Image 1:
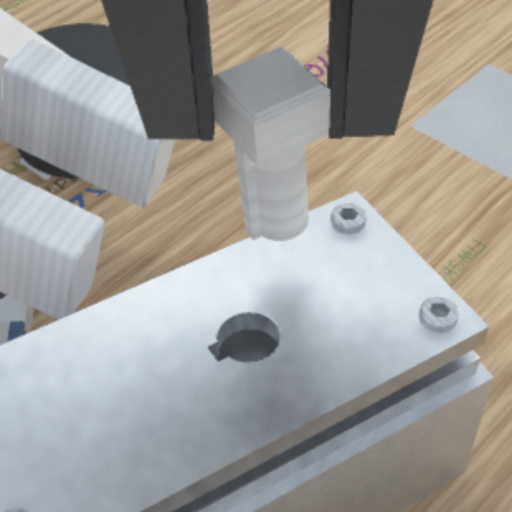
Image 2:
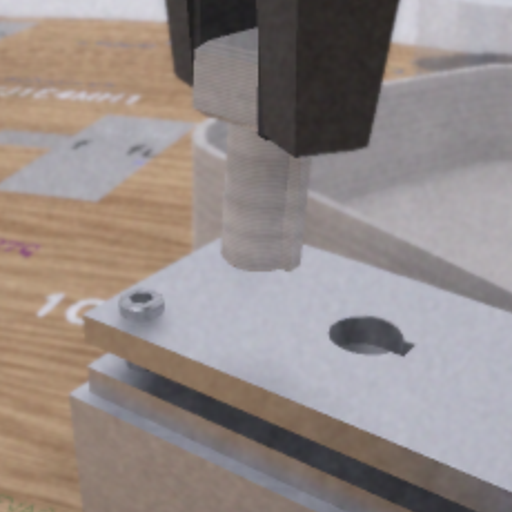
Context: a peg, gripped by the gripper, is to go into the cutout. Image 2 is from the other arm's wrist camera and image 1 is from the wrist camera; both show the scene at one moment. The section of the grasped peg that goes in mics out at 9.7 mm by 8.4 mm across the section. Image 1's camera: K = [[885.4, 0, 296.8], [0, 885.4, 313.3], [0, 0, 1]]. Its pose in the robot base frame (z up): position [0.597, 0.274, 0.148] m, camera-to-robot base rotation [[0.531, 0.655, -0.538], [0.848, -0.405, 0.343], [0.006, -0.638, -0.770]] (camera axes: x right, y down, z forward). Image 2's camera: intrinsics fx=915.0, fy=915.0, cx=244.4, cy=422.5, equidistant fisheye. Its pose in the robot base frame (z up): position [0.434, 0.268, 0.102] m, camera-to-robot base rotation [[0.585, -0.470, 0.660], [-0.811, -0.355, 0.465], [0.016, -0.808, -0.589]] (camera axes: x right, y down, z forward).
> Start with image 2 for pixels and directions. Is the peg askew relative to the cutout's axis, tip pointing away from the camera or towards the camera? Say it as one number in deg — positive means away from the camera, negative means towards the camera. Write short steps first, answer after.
Tip at (255, 256)
10 mm back along its center line: (261, 179)
If it were straight, that would be at (257, 178)
The difference has a component of 1.0 px towards the camera
At about 3.14 px/mm, that's 1.0 / 3.14 = 0.3 mm
Its top leans asin(0.3 / 10) = 2° that way, so its tip points away from the camera
Answer: 2

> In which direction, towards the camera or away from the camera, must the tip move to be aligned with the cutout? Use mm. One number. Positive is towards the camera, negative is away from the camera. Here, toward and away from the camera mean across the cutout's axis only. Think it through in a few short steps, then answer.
Image 2: tip at (255, 256), cutout at (366, 334)
Image 1: tip at (281, 222), cutout at (248, 336)
Let g be the gap along the axis, d the offset away from image 2's camera, and s the offset to the right in image 2
s ≈ -14.1 mm
In image 2 it looks 7.9 mm out along the axis: 0.87 g + 0.5 d + 0.04 s = 7.9
In image 1 it looks 5.9 mm across the axis (right is positive): 0.85 d - 0.53 s = 5.9
Solving: g = 10.8 mm, d = -1.9 mm
Answer: -1.9

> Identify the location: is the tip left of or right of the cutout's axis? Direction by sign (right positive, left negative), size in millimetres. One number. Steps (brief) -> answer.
Tip at (255, 256), cutout at (366, 334)
Gap along the axis ≈ 10.8 mm
Pushed straight in, it lands at (253, 334)
Its miss has a component of 112.4 px left
Scale that way ≈ 7.98 px/mm
Offset = 112.4 / 7.98 = 14.1 mm
Answer: -14.1

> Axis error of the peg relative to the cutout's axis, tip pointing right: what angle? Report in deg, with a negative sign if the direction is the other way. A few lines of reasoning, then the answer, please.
Tip at (255, 256)
10 mm back along its center line: (261, 179)
If it were straight, that would be at (257, 178)
The difference has a component of 4.4 px right
At about 8.79 px/mm, that's 4.4 / 8.79 = 0.5 mm
Its top leans asin(0.5 / 10) = 3° that way, so its tip points left
Answer: -3
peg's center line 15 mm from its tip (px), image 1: (274, 146)
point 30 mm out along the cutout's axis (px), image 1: (239, 187)
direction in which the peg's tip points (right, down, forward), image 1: [0.05, 0.61, 0.79]
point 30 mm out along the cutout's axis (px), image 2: (387, 104)
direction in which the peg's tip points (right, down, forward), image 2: [-0.06, 0.78, 0.62]
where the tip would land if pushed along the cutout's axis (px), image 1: (281, 270)

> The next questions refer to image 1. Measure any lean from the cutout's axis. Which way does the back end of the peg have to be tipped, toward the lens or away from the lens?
Away from the lens

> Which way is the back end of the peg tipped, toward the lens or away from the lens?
Toward the lens

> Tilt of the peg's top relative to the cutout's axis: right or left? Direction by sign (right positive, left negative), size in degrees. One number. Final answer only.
-3
